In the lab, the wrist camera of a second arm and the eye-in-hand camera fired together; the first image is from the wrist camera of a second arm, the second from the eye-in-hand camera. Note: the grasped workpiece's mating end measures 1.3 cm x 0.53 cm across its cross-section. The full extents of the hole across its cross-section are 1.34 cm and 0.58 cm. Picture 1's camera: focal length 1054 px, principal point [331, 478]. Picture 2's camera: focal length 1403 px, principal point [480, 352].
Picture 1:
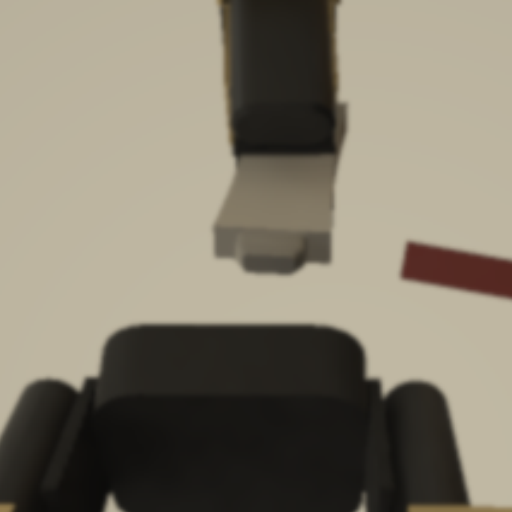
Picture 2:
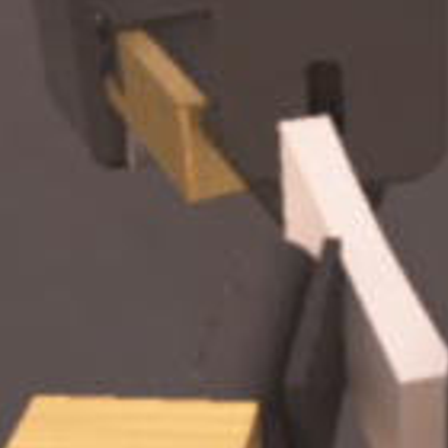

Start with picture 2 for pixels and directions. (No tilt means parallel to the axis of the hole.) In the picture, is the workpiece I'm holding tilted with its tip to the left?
Yes
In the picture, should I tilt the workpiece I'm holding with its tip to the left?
No
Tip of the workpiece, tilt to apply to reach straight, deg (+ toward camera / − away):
-4°
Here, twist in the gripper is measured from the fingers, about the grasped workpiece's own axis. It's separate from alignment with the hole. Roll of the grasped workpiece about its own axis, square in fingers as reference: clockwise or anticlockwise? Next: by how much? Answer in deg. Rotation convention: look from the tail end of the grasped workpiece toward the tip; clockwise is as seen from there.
Clockwise, 1°
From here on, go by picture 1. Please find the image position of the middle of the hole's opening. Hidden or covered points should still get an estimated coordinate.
[268, 383]
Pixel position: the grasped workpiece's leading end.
[268, 264]
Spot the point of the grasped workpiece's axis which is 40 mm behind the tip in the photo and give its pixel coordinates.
[288, 165]
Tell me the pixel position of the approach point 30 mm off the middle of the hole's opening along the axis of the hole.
[272, 258]
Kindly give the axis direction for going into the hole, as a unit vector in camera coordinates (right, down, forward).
[0.01, 0.83, -0.56]
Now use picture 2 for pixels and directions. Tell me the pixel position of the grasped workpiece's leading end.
[296, 164]
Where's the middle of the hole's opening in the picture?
[325, 99]
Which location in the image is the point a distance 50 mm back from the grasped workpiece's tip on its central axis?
[390, 370]
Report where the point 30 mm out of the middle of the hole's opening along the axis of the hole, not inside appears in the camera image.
[325, 185]
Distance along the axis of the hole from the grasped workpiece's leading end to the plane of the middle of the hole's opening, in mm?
24.0 mm
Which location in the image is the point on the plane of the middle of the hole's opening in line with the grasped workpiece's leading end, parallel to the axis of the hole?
[298, 97]
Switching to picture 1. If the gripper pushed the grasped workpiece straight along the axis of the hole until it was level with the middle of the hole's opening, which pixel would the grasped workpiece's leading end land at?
[265, 367]
